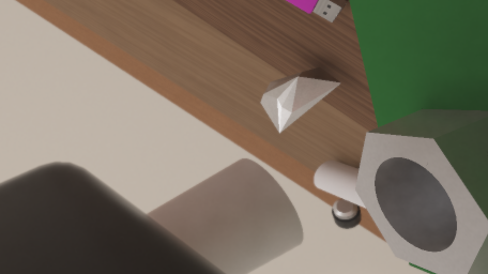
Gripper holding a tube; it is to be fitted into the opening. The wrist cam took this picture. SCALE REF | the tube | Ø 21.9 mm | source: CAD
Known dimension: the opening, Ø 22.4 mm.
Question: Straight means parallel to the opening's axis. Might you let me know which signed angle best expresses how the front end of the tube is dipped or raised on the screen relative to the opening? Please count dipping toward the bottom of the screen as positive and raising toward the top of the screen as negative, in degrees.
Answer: -8°
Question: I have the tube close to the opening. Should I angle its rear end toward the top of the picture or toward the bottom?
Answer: Top
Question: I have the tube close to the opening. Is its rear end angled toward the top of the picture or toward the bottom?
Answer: Bottom
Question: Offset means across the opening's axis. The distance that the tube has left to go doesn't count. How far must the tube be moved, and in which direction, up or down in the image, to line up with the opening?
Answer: 12.0 mm down
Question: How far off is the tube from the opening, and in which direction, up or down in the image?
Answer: 12.0 mm up
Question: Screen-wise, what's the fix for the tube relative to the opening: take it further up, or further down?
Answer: Take it further down on the screen.
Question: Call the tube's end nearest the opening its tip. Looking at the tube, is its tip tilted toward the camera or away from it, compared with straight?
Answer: toward
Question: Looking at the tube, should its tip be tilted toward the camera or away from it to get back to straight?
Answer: away
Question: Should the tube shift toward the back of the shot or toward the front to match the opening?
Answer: Toward the back
